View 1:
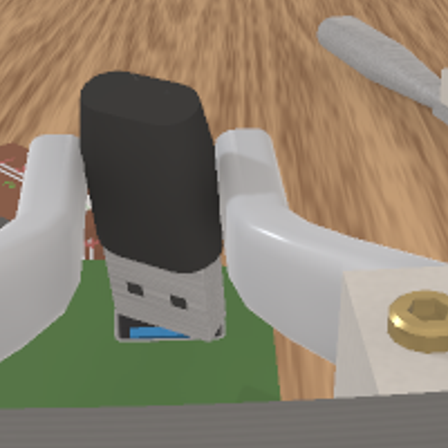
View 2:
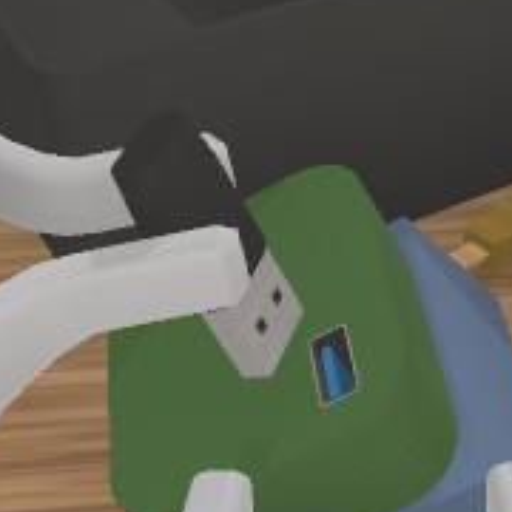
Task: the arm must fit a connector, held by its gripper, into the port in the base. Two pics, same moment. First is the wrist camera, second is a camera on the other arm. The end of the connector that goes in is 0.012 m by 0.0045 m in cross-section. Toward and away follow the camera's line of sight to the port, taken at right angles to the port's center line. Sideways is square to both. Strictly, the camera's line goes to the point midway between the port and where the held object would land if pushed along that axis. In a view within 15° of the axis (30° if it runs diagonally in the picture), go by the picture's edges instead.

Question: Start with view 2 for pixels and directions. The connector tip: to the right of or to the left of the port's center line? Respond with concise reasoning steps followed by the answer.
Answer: Tip at (274, 344), port at (333, 364)
Gap along the axis ≈ 7.5 mm
Pushed straight in, it lands at (302, 379)
Its miss has a component of 33.4 px to the left
Scale that way ≈ 7.54 px/mm
Offset = 33.4 / 7.54 = 4.4 mm
=> left
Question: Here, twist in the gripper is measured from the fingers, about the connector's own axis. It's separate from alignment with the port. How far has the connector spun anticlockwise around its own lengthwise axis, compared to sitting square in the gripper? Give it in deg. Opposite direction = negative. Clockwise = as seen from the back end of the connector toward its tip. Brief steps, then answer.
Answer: Across its tip, its midline runs from (260, 345) to (289, 343)
Square in the fingers, that would run from (259, 351) to (290, 337)
So it's rolled about 28° clockwise
=> -28
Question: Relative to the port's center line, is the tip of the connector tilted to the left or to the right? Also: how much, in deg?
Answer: left, 5°
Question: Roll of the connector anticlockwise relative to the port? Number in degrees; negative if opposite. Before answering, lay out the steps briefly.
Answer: Across its tip, its midline runs from (260, 345) to (289, 343)
Matched to the port, that would run from (259, 351) to (290, 337)
So it's rolled about 28° clockwise
=> -28
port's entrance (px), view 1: (169, 321)
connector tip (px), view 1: (170, 314)
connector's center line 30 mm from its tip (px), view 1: (141, 110)
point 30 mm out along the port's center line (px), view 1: (167, 144)
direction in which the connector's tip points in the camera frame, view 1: [0.10, 0.77, 0.63]
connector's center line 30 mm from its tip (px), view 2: (155, 155)
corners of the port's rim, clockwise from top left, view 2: (310, 341), (343, 325), (357, 389), (322, 406)
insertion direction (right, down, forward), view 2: [0.44, 0.57, 0.70]
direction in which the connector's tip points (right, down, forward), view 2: [0.39, 0.65, 0.65]
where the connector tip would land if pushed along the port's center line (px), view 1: (171, 352)
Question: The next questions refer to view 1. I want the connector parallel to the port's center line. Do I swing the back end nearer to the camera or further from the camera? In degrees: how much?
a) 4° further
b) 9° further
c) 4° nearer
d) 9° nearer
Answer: c
